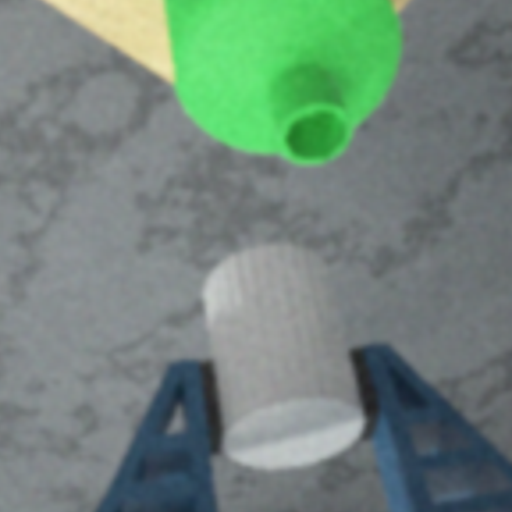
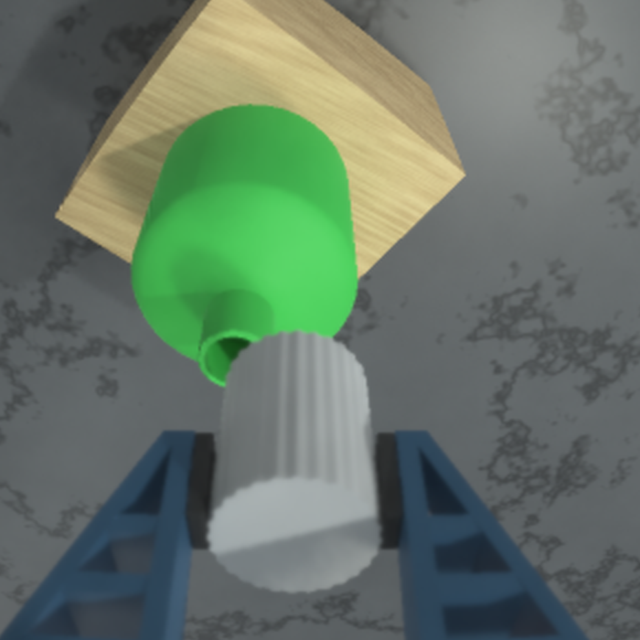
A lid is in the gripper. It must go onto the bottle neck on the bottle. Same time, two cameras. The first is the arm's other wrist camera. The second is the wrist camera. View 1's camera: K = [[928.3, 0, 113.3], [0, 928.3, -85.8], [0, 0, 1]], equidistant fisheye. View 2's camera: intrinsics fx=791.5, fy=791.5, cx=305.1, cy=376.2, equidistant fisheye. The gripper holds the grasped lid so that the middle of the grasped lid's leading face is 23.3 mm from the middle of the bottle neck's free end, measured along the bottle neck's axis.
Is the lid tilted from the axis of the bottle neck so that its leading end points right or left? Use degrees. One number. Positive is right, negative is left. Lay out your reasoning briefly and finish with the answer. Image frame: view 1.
Leading end at (267, 284)
30 mm back along its center line: (293, 435)
If it were straight, that would be at (296, 427)
The difference has a component of 4.7 px left
At about 6.85 px/mm, that's 4.7 / 6.85 = 0.7 mm
Its rear end leans asin(0.7 / 30) = 1° that way, so its leading end points right
Final answer: +1
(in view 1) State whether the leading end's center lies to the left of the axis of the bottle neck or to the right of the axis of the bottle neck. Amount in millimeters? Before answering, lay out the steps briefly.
Leading end at (267, 284), bottle neck at (315, 135)
Gap along the axis ≈ 23.3 mm
Pushed straight on, it lands at (248, 196)
Its miss has a component of 81.2 px left
Scale that way ≈ 5.42 px/mm
Offset = 81.2 / 5.42 = 15.0 mm
Final answer: left, 15.0 mm
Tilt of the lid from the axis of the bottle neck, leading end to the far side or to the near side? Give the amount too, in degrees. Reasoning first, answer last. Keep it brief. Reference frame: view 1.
If it were straight, the lid would be seen about 48° from end-on
It's seen about 52° from end-on
Its rear end leans 52 - 48 = 4° to the far side, so its leading end points to the near side
Final answer: near side, 4°
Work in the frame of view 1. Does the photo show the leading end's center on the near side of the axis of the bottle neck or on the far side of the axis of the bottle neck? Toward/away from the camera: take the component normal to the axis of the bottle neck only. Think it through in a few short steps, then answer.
View 1: leading end at (267, 284), bottle neck at (315, 135)
View 2: leading end at (296, 389), bottle neck at (234, 361)
Let g be the gap along the axis, d the offset away from view 1's camera, and s the offset to the right in view 1
s ≈ -15.0 mm
In view 1 it looks 21.7 mm out along the axis: 0.64 g + 0.77 d + 0.05 s = 21.7
In view 2 it looks 3.2 mm out along the axis: 0.64 g - 0.7 d + 0.32 s = 3.2
Solving: g = 23.3 mm, d = 9.8 mm
Final answer: far side
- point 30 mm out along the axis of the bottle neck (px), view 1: (353, 249)
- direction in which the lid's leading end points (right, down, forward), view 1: [-0.02, -0.47, 0.88]
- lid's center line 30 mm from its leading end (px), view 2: (294, 539)
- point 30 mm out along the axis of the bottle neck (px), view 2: (222, 483)
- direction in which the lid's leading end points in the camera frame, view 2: [0.00, -0.60, 0.80]
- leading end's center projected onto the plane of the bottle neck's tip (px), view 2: (297, 299)
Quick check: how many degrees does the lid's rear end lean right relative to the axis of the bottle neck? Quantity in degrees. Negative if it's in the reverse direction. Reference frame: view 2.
0
